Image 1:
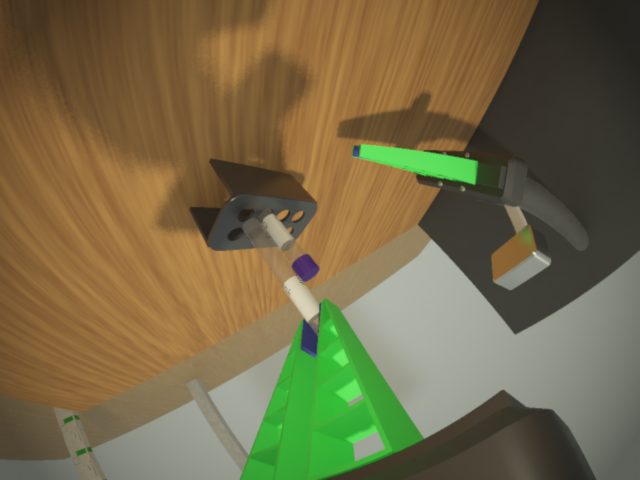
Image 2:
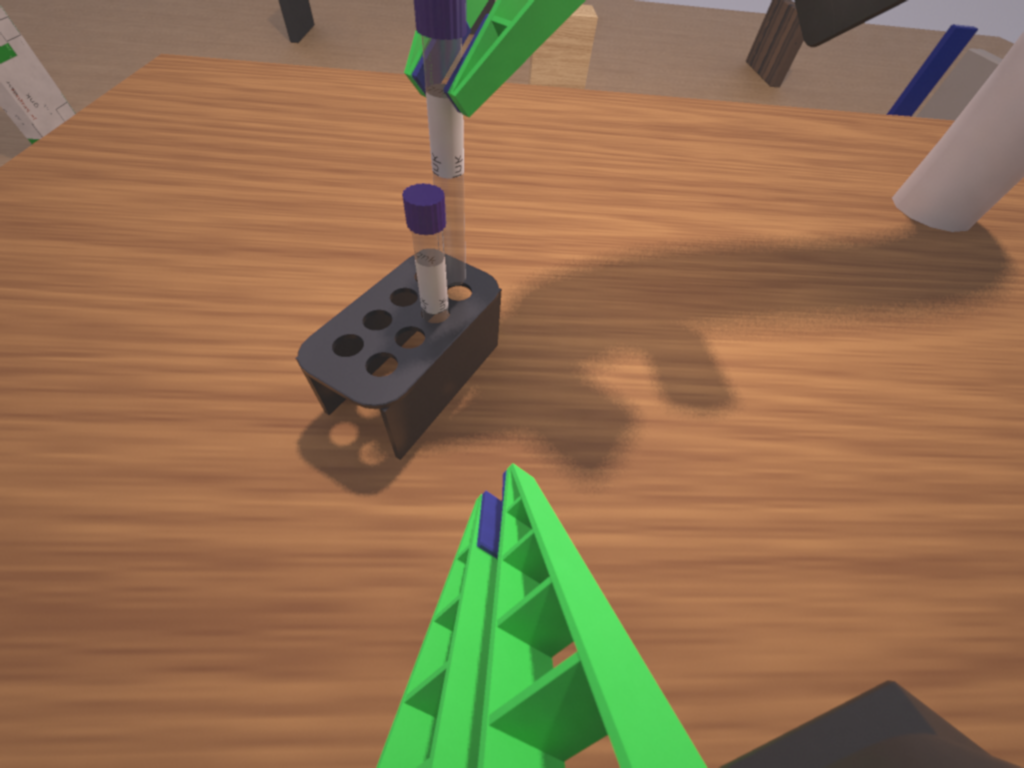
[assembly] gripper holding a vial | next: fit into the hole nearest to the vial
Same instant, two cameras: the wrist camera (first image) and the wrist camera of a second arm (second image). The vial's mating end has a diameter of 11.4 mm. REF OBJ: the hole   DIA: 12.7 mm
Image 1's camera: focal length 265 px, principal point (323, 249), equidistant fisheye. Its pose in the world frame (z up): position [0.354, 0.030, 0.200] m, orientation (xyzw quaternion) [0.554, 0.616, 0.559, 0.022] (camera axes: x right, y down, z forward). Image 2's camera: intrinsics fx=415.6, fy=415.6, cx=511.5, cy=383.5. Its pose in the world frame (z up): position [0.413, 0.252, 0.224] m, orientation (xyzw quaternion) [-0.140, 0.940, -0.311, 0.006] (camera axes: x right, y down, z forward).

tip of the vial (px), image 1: (250, 224)
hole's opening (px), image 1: (246, 214)
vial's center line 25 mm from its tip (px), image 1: (269, 251)
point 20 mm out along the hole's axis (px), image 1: (260, 235)
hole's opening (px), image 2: (458, 290)
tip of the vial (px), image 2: (453, 278)
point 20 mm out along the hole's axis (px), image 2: (457, 255)
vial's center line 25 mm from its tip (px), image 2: (451, 230)
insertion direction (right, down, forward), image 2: [-0.08, 0.59, 0.81]
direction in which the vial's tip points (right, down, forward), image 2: [-0.08, 0.59, 0.81]
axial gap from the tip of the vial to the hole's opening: 0.0067 m
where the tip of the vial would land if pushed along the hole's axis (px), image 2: (453, 289)
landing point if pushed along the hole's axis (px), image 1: (245, 217)
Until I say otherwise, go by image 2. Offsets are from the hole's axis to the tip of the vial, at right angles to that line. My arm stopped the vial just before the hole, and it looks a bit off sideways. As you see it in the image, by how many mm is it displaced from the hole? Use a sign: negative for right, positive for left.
+2.0 mm
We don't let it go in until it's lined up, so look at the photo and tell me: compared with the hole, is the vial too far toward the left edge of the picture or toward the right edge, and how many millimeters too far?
Toward the left edge, 2.0 mm
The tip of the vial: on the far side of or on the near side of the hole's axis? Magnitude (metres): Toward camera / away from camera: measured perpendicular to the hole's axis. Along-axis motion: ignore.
0.0007 m to the far side
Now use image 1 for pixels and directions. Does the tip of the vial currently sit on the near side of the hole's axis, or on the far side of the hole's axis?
far side
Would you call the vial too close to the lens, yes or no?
No
